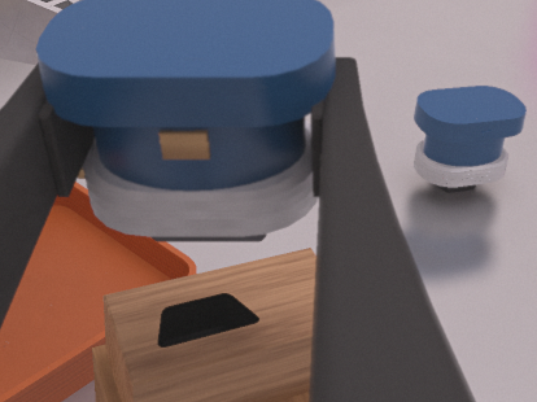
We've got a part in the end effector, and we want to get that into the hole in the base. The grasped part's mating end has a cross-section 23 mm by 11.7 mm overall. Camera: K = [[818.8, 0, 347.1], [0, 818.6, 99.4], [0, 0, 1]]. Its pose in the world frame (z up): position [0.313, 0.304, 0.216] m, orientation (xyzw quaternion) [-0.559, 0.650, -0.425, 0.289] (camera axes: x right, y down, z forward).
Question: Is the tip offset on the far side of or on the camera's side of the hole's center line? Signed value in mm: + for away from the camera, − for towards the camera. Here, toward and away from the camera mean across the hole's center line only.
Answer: -5.2

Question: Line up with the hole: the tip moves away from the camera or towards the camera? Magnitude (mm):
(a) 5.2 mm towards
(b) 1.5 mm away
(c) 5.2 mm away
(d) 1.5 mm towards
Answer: c

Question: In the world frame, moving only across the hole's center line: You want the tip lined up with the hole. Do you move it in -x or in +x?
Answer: +x

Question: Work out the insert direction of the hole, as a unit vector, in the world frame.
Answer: [0.00, 0.00, -1.00]

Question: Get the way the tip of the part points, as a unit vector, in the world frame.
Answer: [0.06, -0.11, -0.99]

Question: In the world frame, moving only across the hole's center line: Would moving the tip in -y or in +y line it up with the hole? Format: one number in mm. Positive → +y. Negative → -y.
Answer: 1.0

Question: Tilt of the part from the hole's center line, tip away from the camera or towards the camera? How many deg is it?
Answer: 4° away

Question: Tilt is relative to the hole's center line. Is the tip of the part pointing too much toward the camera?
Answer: No

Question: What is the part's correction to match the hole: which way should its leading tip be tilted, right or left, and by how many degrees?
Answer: Left, 6 degrees

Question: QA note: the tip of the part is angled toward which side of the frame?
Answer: Right

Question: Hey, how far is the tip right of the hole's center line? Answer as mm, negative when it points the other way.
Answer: 1.4

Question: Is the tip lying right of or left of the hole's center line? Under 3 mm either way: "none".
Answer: none

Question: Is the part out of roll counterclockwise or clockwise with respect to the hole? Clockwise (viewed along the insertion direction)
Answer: clockwise

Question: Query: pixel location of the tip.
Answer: (212, 223)

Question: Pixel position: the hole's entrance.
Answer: (203, 317)

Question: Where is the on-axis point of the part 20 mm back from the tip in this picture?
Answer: (202, 143)

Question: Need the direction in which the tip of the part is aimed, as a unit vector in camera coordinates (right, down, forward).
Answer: [0.00, 0.84, 0.54]

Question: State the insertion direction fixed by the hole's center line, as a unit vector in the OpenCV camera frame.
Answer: [-0.10, 0.88, 0.47]

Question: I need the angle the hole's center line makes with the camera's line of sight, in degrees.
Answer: 47

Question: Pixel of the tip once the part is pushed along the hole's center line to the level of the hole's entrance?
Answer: (209, 333)

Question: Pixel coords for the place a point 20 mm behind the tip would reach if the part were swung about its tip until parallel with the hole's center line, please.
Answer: (214, 139)
